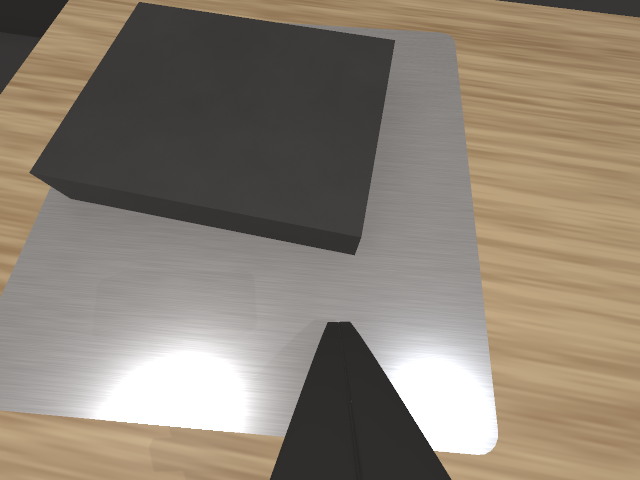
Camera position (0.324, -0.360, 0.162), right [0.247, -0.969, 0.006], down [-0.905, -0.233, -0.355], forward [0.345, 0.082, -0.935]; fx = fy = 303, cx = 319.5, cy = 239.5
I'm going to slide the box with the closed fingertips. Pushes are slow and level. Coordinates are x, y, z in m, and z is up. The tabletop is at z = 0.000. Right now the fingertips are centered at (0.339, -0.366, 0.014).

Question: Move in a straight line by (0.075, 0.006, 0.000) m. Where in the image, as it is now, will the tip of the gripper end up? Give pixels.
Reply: (358, 188)

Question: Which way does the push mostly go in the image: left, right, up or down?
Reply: up

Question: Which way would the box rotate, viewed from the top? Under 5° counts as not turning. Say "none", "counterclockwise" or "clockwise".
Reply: counterclockwise

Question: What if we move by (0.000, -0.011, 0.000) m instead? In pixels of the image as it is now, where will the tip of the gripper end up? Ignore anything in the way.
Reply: (360, 330)

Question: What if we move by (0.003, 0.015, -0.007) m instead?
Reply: (309, 313)

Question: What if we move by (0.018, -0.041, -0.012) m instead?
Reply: (421, 313)

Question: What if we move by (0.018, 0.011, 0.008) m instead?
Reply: (326, 279)
